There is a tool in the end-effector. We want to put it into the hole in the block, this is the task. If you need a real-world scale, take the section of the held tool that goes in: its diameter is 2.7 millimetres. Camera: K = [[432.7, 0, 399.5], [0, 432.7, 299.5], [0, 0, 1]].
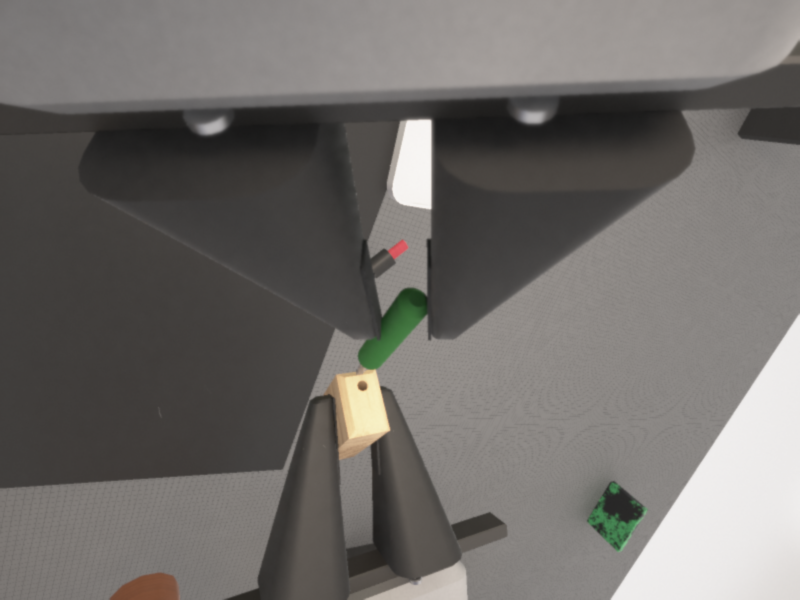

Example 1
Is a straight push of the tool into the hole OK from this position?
Not yet. Shift the tool 3.8 mm to the right and 1.3 mm toward the bottom of the picture. Then guide it straight in.
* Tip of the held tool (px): (356, 374)
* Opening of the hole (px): (362, 385)
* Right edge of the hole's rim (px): (367, 386)
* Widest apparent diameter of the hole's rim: 11 px
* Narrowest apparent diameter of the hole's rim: 10 px
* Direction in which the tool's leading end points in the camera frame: [-0.33, 0.46, 0.82]
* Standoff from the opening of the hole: 5.9 mm
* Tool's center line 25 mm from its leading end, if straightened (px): (378, 346)
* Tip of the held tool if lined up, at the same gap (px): (367, 379)
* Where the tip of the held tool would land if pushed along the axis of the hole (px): (352, 380)
